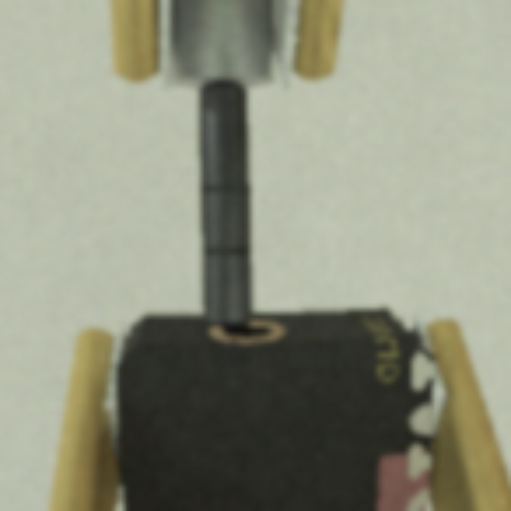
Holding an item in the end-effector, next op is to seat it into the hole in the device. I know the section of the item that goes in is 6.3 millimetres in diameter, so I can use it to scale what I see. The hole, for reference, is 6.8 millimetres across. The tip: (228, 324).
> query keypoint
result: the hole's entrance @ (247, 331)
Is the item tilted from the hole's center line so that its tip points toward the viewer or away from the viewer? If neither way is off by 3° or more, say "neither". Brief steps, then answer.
If it were straight, the item would be seen about 74° from end-on
It's seen about 80° from end-on
Its back end leans 80 - 74 = 6° away from the viewer, so its tip points toward the viewer
Final answer: Toward
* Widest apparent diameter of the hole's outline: 53 px
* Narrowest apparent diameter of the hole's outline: 14 px
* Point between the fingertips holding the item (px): (221, 42)
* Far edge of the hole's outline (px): (247, 324)
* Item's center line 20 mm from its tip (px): (224, 164)
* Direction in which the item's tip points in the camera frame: [0.02, 0.99, -0.15]
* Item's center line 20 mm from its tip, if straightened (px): (226, 164)
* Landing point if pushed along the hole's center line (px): (228, 341)
